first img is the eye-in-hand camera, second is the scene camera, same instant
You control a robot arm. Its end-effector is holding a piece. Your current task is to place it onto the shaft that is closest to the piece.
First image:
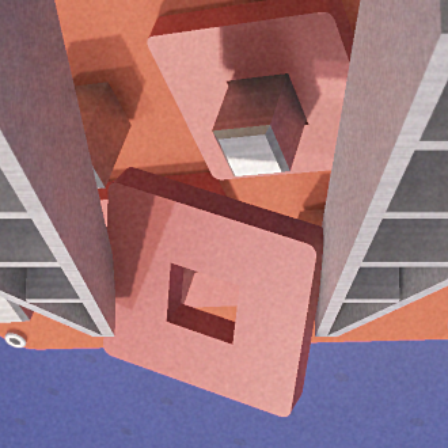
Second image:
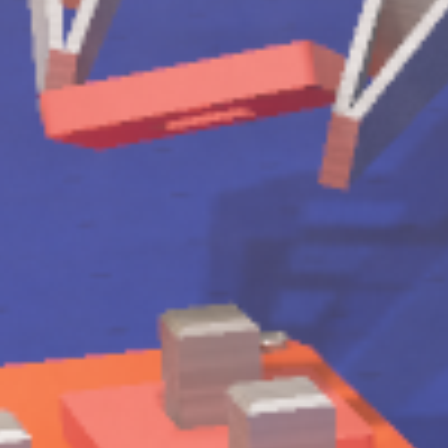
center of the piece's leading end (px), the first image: (216, 285)
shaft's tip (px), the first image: (249, 155)
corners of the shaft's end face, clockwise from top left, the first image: (218, 139), (264, 134), (281, 172), (235, 176)
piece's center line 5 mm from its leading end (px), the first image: (203, 302)
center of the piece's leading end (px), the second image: (203, 119)
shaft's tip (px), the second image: (208, 314)
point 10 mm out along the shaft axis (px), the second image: (204, 236)
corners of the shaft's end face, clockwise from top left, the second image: (168, 310), (233, 303), (249, 319), (183, 326)
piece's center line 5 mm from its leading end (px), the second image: (195, 78)
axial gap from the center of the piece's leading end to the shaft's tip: 25.3 mm
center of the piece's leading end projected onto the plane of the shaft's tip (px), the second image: (213, 321)
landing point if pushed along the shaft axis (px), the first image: (255, 169)
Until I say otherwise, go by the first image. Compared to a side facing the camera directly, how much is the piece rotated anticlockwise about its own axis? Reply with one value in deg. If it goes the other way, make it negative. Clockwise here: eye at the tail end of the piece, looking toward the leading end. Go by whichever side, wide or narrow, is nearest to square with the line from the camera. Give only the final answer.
25
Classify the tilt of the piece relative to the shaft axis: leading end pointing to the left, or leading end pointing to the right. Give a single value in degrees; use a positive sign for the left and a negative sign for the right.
-13
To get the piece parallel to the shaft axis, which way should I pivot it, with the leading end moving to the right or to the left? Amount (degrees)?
13° left
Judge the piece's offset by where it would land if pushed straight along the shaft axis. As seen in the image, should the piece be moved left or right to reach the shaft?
Left
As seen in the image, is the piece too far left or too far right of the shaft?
Too far right
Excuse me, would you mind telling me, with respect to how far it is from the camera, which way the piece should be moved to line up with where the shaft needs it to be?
Nearer the camera
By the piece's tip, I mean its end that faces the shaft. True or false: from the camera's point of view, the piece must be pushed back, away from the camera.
False
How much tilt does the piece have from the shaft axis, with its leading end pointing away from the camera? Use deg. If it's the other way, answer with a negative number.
13
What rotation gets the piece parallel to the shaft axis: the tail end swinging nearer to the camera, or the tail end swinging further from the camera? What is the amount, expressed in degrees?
13° further
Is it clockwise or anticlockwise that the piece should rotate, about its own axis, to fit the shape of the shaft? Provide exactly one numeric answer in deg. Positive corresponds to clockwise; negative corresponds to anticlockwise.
-21
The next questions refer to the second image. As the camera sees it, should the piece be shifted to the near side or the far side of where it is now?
the far side
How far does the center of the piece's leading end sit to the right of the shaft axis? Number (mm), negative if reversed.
0.5
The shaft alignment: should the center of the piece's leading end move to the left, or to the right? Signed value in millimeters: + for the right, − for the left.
-0.5
